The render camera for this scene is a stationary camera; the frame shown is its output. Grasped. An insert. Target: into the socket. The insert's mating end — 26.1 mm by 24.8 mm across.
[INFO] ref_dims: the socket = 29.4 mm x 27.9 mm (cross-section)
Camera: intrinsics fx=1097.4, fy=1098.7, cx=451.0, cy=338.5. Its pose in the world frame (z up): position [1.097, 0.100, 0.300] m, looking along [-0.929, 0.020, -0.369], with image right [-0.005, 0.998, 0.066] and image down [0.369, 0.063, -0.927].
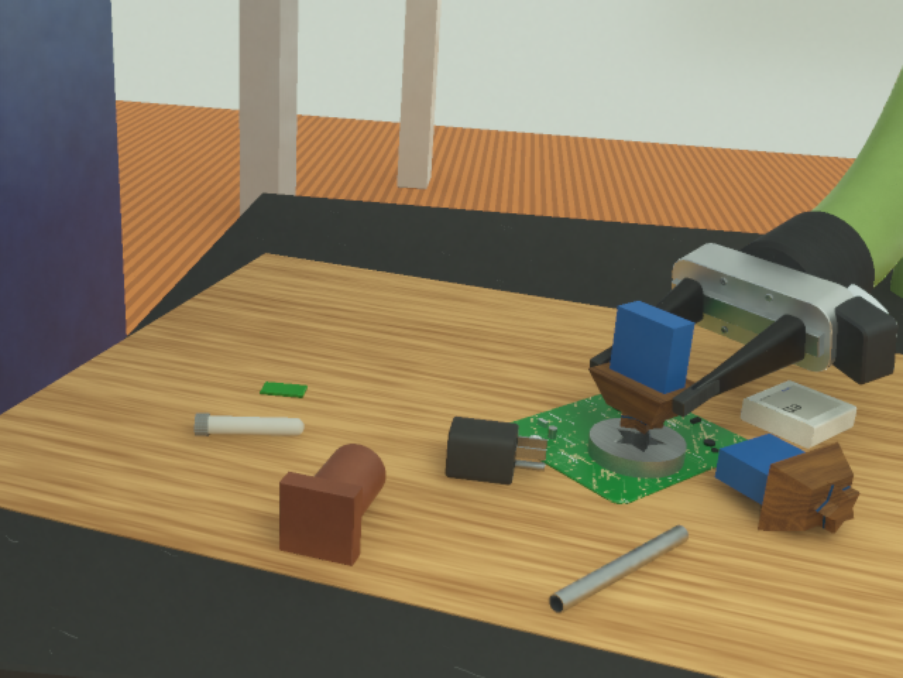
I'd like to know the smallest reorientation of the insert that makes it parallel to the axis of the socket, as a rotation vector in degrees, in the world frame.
[0, 0, 0]
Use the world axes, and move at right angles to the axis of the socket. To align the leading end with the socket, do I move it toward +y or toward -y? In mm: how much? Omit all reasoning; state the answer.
0.0 mm
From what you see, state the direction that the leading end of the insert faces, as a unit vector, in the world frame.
[0.00, 0.00, -1.00]
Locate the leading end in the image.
(639, 424)
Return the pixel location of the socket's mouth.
(637, 438)
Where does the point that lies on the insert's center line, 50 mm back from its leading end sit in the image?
(651, 346)
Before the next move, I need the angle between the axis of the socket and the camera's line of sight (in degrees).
64 degrees
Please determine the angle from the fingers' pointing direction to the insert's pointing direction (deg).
75 degrees
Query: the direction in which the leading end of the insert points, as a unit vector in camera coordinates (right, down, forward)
[-0.07, 0.93, 0.37]
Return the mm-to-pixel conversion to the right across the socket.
1.7
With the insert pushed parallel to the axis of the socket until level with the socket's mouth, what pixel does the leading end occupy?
(637, 438)
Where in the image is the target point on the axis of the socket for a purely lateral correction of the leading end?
(639, 424)
